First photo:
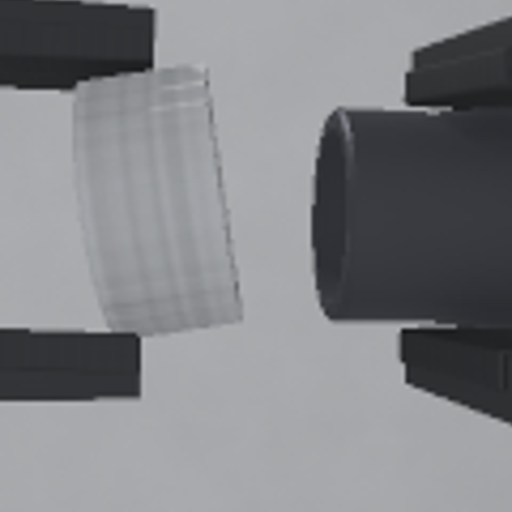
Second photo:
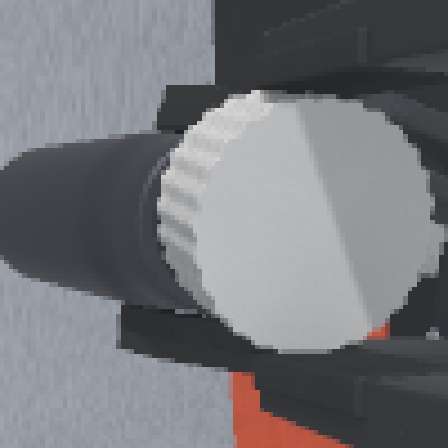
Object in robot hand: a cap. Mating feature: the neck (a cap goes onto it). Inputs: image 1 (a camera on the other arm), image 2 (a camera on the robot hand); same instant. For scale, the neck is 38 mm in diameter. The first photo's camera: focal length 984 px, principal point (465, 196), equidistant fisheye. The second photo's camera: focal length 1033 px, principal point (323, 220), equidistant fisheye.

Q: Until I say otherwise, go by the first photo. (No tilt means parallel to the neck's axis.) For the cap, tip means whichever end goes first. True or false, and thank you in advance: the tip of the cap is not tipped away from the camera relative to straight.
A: True

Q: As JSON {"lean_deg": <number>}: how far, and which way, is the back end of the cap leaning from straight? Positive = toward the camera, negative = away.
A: {"lean_deg": -6}

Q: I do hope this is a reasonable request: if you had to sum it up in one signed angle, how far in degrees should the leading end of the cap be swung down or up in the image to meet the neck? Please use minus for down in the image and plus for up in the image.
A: -10°

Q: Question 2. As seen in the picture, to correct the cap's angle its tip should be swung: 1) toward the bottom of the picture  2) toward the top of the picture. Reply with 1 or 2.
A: 1

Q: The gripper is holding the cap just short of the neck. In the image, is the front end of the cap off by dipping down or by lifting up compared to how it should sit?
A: up

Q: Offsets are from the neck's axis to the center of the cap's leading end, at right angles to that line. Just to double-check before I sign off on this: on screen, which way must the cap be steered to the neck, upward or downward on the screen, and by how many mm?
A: Downward, 3.5 mm
